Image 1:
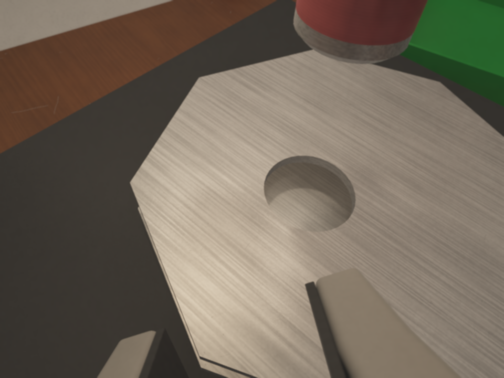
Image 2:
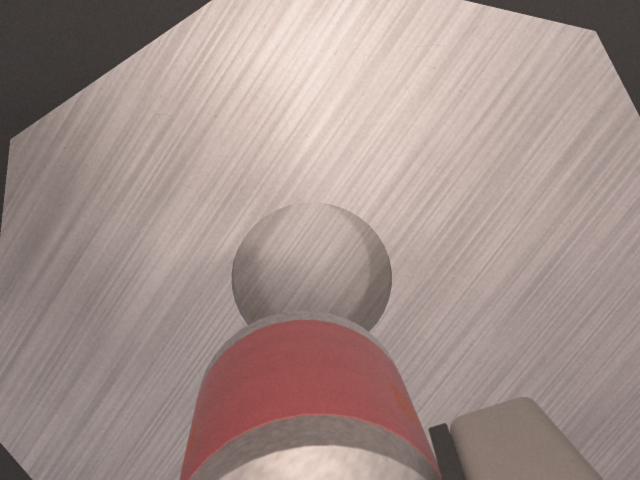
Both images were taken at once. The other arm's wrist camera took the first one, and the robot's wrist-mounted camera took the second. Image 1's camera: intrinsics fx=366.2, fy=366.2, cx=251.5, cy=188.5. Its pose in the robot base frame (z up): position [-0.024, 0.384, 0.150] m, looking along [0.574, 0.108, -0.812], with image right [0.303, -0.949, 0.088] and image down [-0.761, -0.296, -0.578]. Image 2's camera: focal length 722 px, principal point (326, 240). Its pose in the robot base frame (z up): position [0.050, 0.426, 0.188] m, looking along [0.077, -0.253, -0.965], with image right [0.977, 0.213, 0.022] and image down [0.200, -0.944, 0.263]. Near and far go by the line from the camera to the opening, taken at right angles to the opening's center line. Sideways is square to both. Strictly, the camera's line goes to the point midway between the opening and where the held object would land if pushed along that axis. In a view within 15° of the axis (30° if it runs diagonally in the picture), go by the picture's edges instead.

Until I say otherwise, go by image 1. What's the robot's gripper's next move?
Tilt the grasped can's back end 2° right and 3° to the near side, pivoting on its leading end. Shift the grasped can 4.2 mm right. Then guide it straight in.
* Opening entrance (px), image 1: (309, 190)
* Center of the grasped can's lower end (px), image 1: (348, 36)
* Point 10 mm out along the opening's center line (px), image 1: (315, 174)
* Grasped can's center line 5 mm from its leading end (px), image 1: (354, 15)
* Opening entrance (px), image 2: (311, 280)
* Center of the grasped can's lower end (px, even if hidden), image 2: (301, 401)
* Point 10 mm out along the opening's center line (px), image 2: (312, 296)
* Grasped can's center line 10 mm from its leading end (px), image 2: (304, 440)
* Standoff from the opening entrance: 63.6 mm
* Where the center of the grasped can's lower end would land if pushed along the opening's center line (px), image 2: (304, 259)
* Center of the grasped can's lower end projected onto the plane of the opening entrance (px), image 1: (297, 192)

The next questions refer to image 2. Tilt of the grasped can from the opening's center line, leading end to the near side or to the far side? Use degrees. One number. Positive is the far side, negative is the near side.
1
